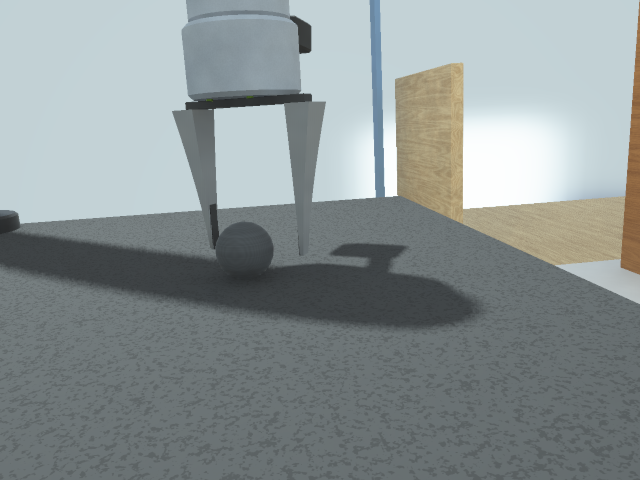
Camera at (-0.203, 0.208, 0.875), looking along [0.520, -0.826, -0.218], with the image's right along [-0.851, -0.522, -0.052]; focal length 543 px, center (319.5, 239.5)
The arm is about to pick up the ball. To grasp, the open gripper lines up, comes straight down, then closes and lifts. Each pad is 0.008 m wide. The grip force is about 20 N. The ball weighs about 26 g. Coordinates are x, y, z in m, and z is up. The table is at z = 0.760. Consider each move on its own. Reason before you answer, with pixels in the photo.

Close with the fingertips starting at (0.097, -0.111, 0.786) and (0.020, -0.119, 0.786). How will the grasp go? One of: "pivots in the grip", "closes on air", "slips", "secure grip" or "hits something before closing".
Open fingertips: (215, 237) and (300, 242)
Their height above the table: 0.026 m
Way in: clear.
The fingers overlap it by 0.013 m from their tips.
They meet a corner or a slope.
That's too steep for friction to hold.
Answer: slips

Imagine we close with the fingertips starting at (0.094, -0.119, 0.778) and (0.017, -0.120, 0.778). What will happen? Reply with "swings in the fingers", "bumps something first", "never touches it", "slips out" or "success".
Open fingertips: (225, 244) and (304, 252)
Their height above the table: 0.018 m
Way in: clear.
The fingers overlap it by 0.016 m from their tips.
They meet a corner or a slope.
That's too steep for friction to hold.
Answer: slips out
